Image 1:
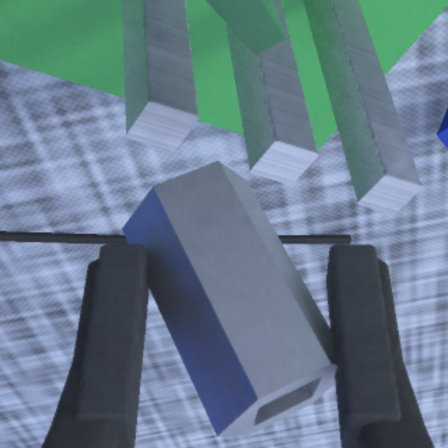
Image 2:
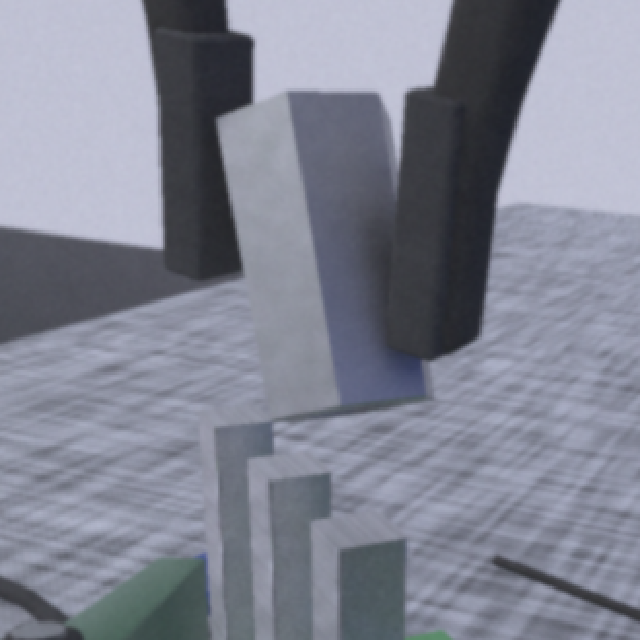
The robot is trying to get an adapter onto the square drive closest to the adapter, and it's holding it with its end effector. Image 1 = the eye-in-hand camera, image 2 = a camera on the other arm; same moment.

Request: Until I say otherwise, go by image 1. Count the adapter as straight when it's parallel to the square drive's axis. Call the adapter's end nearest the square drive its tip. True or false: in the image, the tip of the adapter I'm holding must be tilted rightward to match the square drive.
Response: True
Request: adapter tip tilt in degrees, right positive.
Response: -20
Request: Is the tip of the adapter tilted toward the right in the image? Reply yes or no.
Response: no
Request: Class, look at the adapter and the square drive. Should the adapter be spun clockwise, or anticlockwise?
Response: clockwise
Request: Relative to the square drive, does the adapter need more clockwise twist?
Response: Yes.
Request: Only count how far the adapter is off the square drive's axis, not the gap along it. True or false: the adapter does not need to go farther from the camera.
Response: True
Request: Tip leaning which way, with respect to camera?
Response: Toward the camera.
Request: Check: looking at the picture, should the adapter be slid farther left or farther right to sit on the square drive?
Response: Farther left
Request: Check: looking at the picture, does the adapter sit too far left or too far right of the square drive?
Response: Too far right
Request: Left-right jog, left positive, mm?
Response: 2.6 mm
